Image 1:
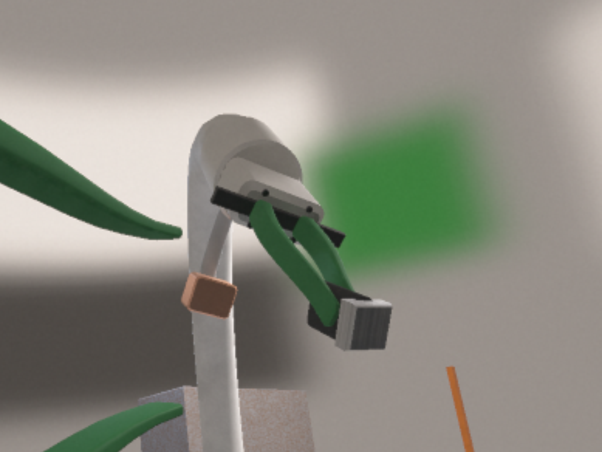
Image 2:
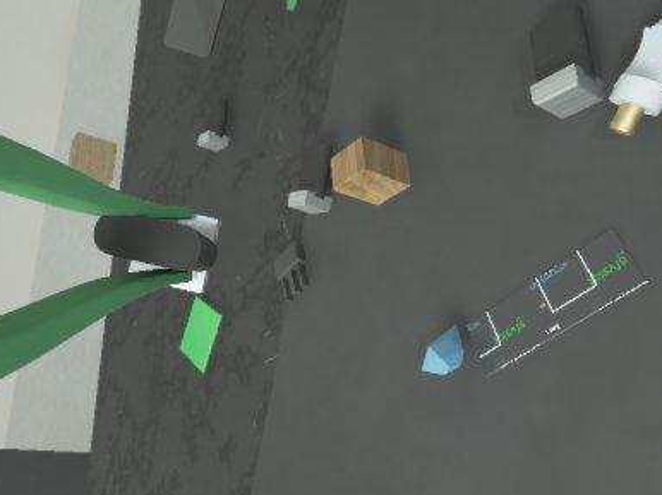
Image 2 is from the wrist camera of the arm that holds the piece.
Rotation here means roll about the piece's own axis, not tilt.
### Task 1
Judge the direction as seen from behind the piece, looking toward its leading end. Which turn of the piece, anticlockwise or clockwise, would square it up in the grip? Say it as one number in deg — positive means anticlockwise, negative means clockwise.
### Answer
13

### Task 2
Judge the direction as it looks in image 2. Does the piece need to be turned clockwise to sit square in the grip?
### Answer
No

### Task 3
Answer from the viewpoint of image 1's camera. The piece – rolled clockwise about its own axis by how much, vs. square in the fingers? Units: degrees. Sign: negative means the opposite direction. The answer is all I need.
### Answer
-13

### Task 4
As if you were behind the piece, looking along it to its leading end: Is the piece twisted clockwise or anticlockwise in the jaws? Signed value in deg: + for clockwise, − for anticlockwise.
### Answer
13
